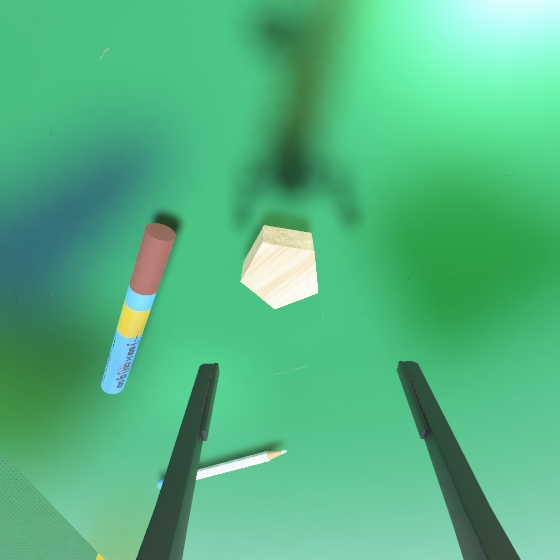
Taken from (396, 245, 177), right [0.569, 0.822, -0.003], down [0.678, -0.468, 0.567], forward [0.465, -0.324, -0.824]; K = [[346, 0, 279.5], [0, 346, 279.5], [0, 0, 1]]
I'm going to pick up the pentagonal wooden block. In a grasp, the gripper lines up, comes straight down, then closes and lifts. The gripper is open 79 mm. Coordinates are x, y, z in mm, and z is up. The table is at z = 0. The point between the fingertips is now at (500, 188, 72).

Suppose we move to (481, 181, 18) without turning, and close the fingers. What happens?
It's held firmly, and lifts cleanly.

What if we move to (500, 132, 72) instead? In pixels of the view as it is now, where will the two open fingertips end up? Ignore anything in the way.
(133, 410) and (292, 408)

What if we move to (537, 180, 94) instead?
(252, 457) and (430, 456)

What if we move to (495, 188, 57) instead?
(216, 337) and (384, 335)

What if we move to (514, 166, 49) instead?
(210, 364) and (358, 362)

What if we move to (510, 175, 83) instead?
(207, 410) and (387, 408)

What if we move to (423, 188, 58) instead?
(89, 223) and (301, 219)

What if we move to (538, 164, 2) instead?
(243, 332) and (359, 330)
